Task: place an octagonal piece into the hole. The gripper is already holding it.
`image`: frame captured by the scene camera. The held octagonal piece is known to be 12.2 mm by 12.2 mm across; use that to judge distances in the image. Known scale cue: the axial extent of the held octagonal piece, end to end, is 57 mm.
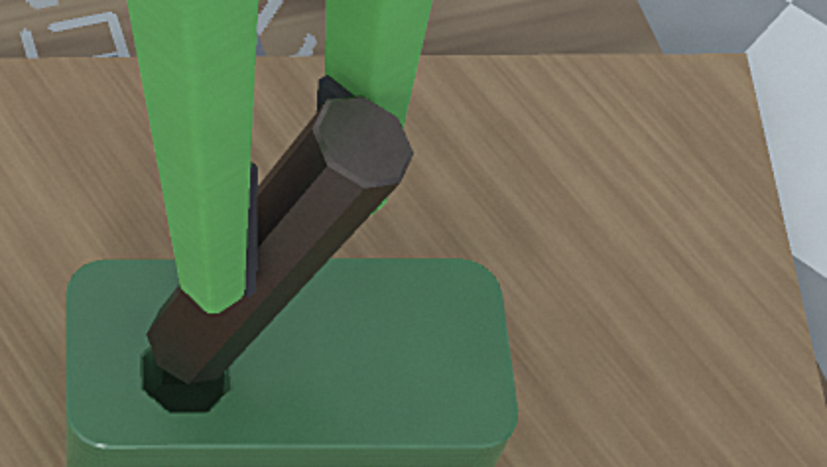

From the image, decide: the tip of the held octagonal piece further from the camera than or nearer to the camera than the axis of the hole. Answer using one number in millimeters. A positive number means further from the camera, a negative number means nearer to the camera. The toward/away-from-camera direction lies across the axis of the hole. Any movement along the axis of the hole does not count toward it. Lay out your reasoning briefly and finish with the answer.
Tip at (187, 344), hole at (186, 372)
Gap along the axis ≈ 4.0 mm
Pushed straight in, it lands at (186, 357)
Its miss has a component of 14.4 px further from the camera
Scale that way ≈ 6.08 px/mm
Offset = 14.4 / 6.08 = 2.4 mm
Answer: 2.4

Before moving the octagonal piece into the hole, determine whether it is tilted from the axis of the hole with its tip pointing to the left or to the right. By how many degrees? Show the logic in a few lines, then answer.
Tip at (187, 344)
50 mm back along its center line: (338, 169)
If it were straight, that would be at (212, 154)
The difference has a component of 128.3 px to the right
At about 8.33 px/mm, that's 128.3 / 8.33 = 15.4 mm
Its back end leans asin(15.4 / 50) = 18° that way, so its tip points to the left
Answer: left, 18°

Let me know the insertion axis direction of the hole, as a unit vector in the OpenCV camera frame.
[0.02, 0.47, 0.88]

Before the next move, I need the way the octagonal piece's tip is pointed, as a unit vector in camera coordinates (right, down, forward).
[-0.29, 0.44, 0.85]

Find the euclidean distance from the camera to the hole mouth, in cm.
26.4 cm

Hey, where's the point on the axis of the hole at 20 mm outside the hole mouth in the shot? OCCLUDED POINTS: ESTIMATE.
(194, 306)

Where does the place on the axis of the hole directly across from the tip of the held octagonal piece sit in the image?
(187, 359)
